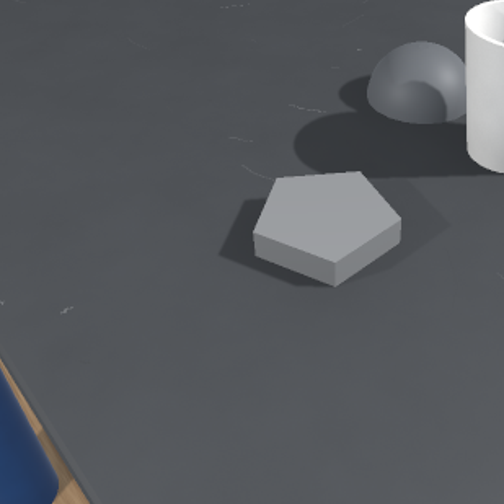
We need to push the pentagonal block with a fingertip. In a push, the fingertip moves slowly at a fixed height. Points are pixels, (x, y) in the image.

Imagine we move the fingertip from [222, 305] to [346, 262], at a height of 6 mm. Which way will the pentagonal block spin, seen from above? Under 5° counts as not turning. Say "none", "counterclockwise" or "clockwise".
counterclockwise
